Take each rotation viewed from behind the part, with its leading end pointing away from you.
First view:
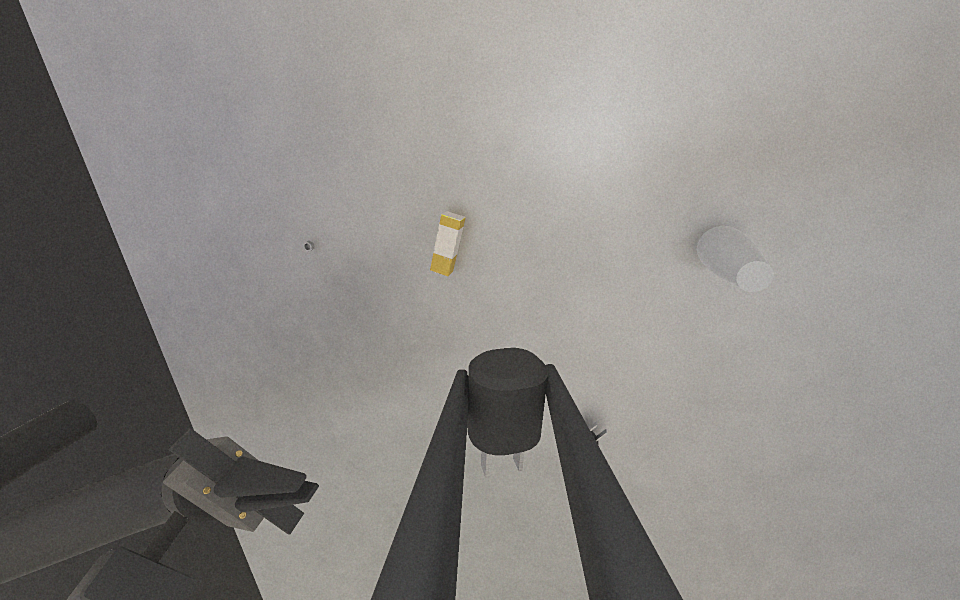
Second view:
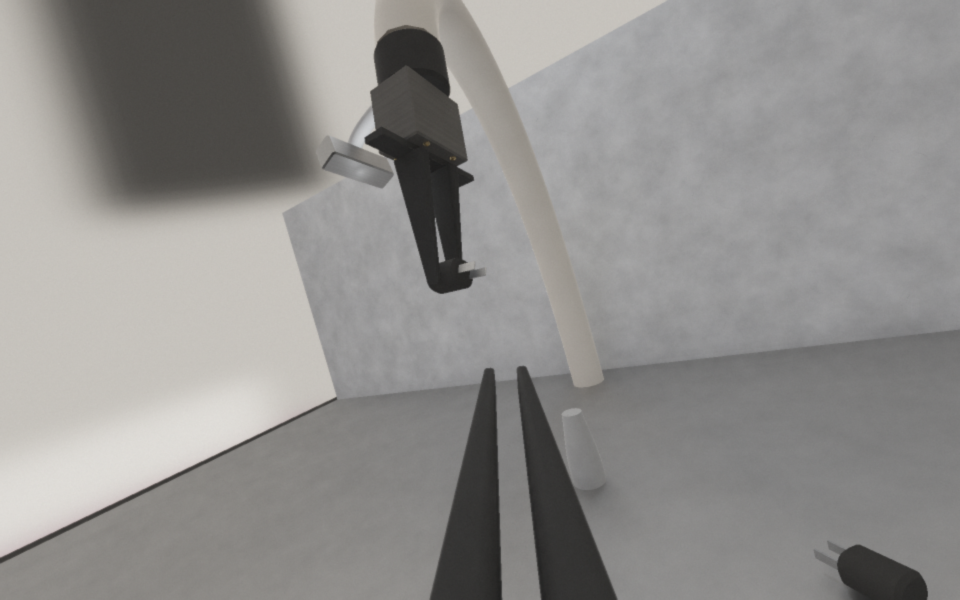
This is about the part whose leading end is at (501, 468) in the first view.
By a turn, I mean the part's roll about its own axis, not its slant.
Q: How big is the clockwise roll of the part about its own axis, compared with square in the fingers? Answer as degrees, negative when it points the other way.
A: -16.0
